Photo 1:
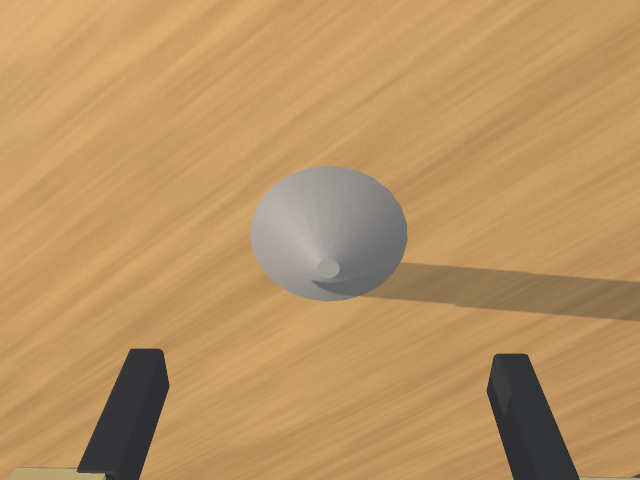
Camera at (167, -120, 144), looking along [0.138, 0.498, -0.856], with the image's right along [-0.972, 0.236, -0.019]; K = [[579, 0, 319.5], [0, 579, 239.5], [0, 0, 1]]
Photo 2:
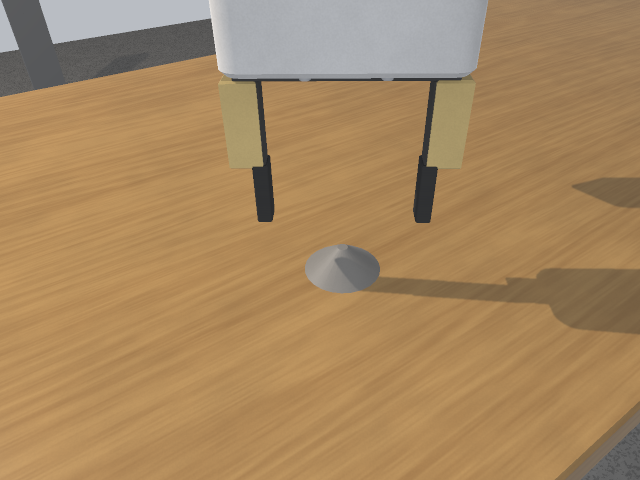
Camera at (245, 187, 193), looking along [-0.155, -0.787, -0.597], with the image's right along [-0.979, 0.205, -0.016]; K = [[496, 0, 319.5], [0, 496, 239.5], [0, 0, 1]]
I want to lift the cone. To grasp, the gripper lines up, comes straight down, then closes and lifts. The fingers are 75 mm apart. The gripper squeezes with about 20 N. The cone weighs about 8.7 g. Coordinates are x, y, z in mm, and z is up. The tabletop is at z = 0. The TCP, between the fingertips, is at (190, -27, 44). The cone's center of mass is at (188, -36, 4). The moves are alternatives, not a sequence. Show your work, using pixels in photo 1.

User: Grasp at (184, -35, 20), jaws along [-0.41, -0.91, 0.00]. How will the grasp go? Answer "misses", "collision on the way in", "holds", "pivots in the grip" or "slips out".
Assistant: Open fingertips: (317, 382) and (378, 145)
Their height above the table: 20 mm
Way in: clear.
Between the pads: nothing. They close 4 mm short of it.
Answer: misses

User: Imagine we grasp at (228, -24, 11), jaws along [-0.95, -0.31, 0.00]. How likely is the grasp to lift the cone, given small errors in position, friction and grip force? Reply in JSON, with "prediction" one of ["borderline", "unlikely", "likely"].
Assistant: Open fingertips: (110, 367) and (313, 263)
Their height above the table: 11 mm
Way in: a finger hits the cone at (330, 277).
Answer: {"prediction": "unlikely"}
